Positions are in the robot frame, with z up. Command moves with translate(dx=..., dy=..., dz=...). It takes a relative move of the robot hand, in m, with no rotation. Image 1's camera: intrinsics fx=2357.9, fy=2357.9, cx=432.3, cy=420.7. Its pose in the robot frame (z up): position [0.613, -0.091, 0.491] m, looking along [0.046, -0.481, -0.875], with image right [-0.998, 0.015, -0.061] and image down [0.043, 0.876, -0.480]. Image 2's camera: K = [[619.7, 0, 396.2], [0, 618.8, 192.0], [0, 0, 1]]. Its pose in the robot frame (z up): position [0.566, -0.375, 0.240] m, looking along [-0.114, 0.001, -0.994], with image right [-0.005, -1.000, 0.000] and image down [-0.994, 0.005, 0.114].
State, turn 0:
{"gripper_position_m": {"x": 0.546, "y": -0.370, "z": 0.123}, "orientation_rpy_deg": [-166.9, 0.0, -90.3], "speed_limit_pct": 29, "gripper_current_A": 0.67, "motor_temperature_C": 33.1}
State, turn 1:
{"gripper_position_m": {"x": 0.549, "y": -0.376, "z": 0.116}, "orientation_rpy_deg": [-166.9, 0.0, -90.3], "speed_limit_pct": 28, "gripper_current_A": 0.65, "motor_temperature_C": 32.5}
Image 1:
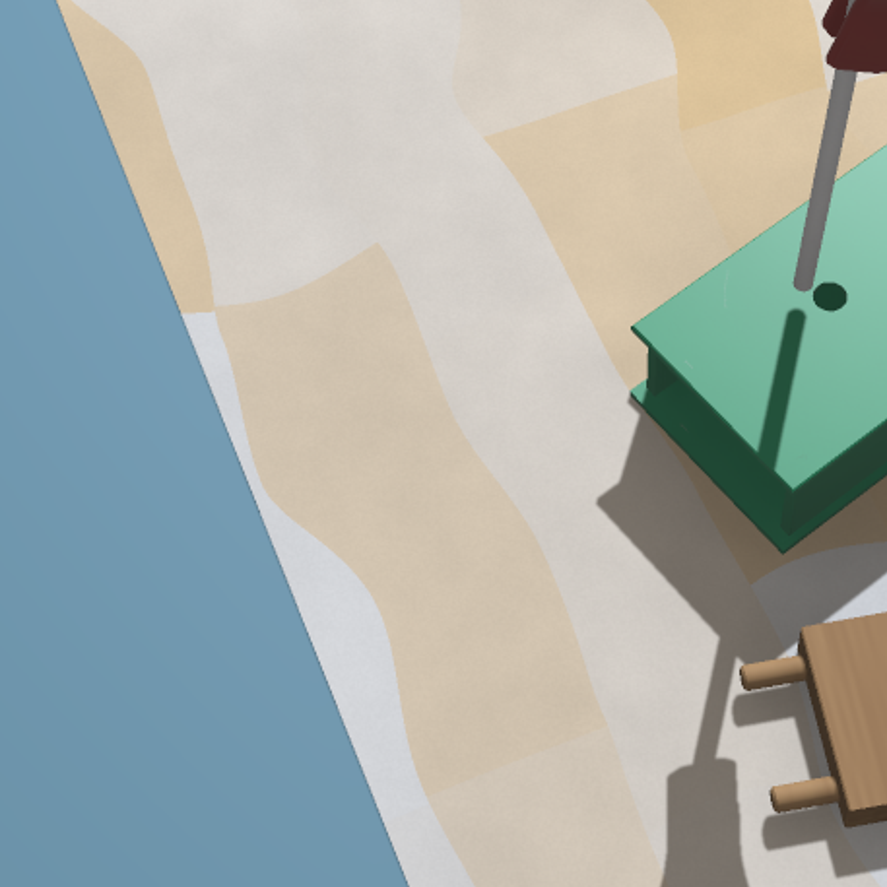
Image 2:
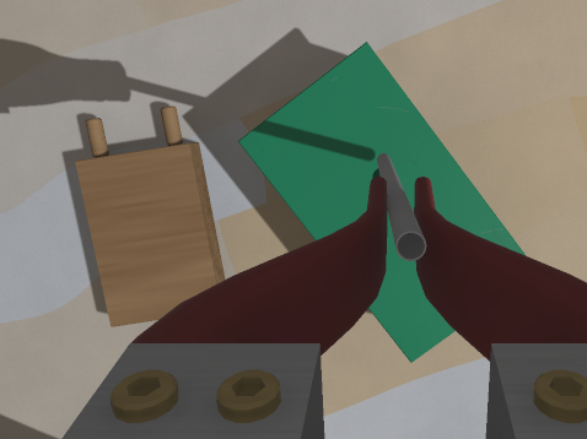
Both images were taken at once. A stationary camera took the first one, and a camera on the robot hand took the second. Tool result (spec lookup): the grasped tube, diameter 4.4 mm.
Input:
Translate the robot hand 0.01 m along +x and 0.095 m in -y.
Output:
translate(dx=0.010, dy=-0.095, dz=0.000)
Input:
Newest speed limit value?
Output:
28%
